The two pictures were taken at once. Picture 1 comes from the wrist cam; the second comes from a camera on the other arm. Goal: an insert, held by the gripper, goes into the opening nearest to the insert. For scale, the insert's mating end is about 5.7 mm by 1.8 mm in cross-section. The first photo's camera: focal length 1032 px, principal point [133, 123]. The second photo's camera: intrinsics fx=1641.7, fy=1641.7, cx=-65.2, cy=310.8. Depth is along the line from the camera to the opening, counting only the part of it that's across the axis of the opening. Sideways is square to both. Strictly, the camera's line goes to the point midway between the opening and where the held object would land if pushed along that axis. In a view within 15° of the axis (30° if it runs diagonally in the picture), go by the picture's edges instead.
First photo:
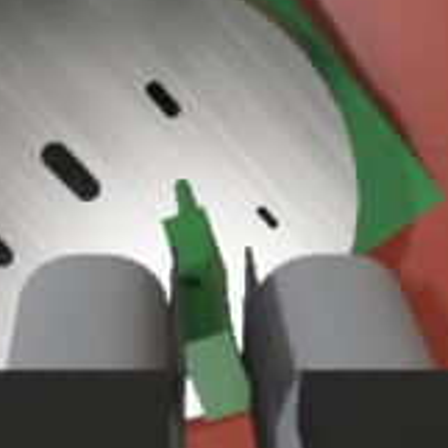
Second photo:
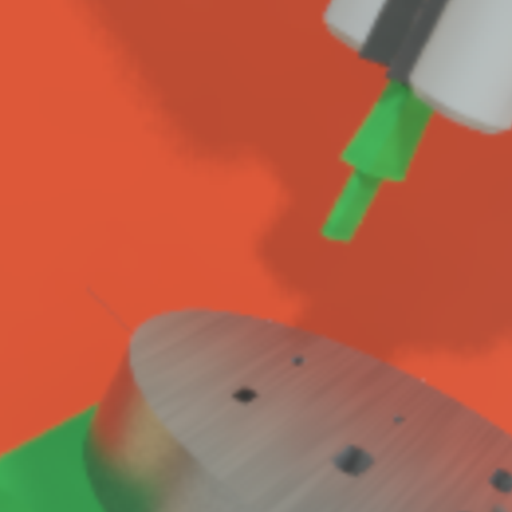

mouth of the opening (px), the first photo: [163, 99]
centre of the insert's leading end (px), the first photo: [187, 199]
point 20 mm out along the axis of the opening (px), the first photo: [167, 163]
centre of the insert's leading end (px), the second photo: [334, 237]
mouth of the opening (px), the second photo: [245, 395]
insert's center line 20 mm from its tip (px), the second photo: [410, 97]
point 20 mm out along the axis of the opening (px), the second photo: [312, 266]
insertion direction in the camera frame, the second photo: [-0.36, 0.85, 0.39]
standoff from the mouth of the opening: 23.8 mm
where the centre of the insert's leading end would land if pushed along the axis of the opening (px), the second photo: [254, 390]
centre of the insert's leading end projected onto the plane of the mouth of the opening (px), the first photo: [178, 118]

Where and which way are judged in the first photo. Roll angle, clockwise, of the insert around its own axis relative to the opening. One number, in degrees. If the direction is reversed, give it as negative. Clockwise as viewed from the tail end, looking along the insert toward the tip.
21

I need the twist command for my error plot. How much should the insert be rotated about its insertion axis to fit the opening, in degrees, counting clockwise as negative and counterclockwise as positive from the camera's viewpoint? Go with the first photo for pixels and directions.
21°

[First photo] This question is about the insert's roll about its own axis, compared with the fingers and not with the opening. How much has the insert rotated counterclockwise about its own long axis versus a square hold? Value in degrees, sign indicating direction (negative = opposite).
19

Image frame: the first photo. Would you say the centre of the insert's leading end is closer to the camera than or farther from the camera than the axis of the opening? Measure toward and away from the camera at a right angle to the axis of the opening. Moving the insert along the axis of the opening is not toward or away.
farther

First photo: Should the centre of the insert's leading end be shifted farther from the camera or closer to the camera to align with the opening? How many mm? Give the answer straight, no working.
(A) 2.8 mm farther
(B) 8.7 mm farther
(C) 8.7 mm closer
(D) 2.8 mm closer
D

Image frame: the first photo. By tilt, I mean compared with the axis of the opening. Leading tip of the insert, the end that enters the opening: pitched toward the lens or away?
Toward the lens

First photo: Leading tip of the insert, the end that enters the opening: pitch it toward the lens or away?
Away

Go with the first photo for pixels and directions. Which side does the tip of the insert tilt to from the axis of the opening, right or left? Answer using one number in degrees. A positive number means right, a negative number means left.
-2

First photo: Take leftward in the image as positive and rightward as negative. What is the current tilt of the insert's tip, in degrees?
2°
